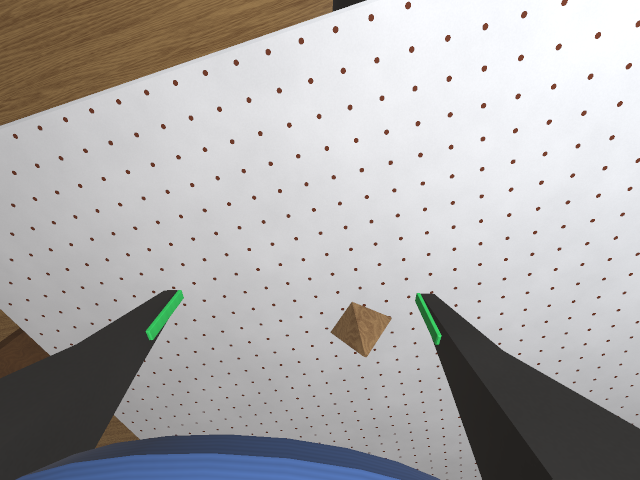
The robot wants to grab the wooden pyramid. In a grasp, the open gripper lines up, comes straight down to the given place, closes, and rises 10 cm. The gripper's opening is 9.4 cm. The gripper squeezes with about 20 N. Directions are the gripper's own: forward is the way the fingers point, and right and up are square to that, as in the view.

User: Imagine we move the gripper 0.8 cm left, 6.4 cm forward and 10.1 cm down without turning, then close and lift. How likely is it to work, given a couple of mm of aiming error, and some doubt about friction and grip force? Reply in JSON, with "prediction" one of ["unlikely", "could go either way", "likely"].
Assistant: {"prediction": "unlikely"}

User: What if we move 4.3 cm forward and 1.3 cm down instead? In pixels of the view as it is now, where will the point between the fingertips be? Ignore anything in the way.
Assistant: (306, 265)

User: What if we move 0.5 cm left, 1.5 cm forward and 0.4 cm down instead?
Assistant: (290, 281)

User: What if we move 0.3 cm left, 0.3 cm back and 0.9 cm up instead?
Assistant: (288, 281)

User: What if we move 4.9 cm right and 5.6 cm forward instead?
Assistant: (390, 235)
